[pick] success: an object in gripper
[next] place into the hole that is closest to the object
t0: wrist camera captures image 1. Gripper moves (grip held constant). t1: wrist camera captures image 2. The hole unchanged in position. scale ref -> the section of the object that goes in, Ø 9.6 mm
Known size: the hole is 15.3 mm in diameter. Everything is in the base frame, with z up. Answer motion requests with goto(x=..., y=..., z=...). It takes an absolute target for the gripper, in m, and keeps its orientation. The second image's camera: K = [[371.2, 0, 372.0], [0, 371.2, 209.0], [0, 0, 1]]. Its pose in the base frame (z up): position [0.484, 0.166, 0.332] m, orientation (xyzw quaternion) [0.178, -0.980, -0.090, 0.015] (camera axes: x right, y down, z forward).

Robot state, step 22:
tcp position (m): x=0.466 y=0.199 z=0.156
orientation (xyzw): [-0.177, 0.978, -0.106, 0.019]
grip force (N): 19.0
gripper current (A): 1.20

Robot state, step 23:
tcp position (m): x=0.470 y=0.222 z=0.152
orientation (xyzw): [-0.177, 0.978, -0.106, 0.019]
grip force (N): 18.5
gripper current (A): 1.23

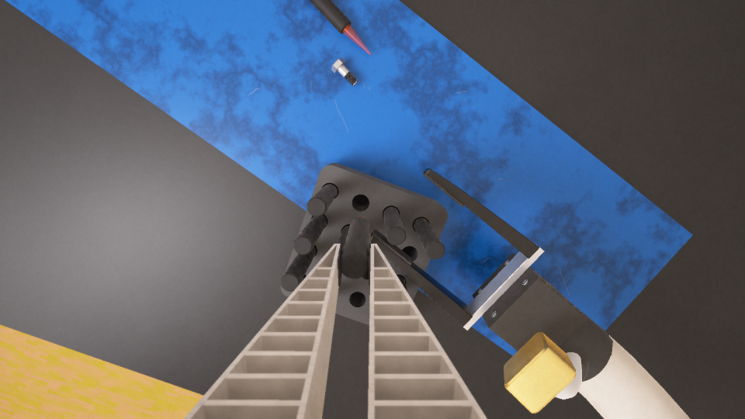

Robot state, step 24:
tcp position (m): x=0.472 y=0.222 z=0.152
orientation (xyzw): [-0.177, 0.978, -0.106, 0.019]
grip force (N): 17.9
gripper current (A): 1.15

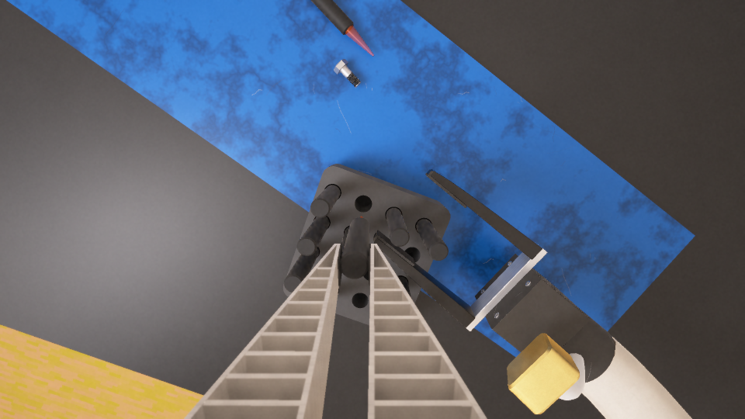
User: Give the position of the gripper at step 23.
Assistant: x=0.470 y=0.222 z=0.152
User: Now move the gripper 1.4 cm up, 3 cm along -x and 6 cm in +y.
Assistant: goto(x=0.442, y=0.282, z=0.166)
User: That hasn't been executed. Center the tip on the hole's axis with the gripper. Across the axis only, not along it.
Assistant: goto(x=0.473, y=0.220, z=0.152)
